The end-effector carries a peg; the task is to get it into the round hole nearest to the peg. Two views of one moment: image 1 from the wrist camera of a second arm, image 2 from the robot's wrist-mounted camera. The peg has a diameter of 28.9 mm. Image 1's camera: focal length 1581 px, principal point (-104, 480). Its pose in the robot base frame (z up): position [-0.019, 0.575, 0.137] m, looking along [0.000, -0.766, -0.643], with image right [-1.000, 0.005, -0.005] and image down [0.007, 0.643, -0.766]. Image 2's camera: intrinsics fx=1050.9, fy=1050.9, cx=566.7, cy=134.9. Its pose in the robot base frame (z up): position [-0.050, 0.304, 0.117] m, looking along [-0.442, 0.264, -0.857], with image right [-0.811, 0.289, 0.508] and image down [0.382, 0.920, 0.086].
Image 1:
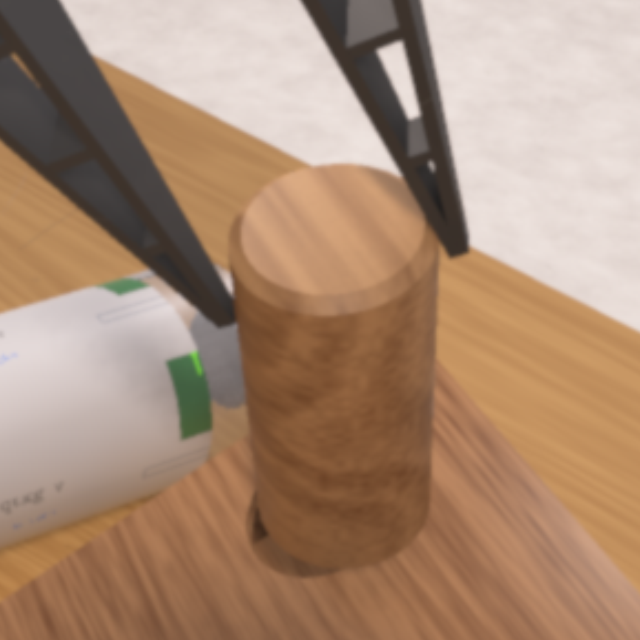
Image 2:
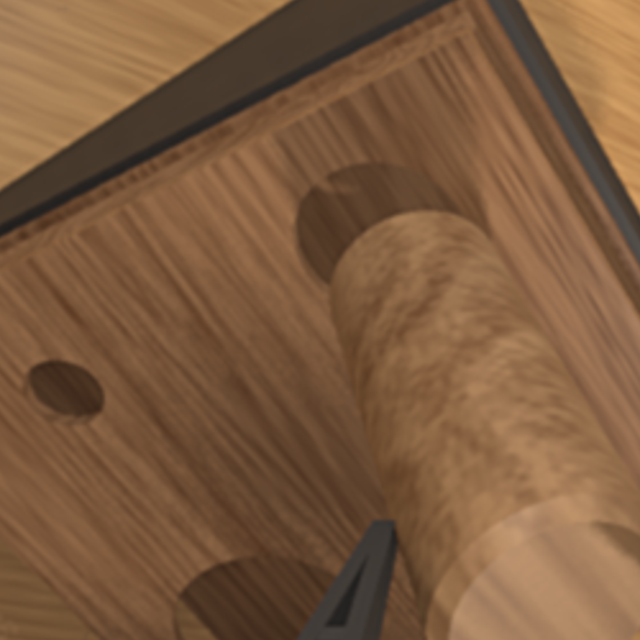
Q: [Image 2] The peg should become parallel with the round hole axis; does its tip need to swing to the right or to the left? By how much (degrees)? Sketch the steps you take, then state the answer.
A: Tip at (413, 282)
50 mm back along its center line: (502, 483)
If it were straight, that would be at (360, 495)
The difference has a component of 134.0 px to the right
At about 7.91 px/mm, that's 134.0 / 7.91 = 16.9 mm
Its back end leans asin(16.9 / 50) = 20° that way, so its tip points to the left
Answer: 20 degrees right

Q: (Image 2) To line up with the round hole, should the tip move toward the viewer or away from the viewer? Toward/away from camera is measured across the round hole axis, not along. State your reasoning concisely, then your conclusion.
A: Image 2: tip at (413, 282), round hole at (380, 241)
Image 1: tip at (343, 504), round hole at (322, 506)
Let g be the gap along the axis, d the offset away from image 2's camera, and s the offset to the right in image 2
s ≈ 7.2 mm
In image 2 it looks 4.9 mm out along the axis: 0.52 g + 0.86 d - 0.03 s = 4.9
In image 1 it looks -1.7 mm out along the axis: 0.65 g - 0.52 d - 0.56 s = -1.7
Solving: g = 5.6 mm, d = 2.5 mm
Answer: Toward
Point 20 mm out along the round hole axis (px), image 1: (277, 445)
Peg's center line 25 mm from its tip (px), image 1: (339, 420)
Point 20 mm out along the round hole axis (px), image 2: (359, 305)
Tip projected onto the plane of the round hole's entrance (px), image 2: (418, 264)
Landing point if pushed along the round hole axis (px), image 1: (355, 521)

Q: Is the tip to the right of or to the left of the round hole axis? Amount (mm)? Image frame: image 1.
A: 3.0 mm right

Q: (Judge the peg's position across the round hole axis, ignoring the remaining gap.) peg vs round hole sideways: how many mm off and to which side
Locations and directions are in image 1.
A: 3.0 mm, right
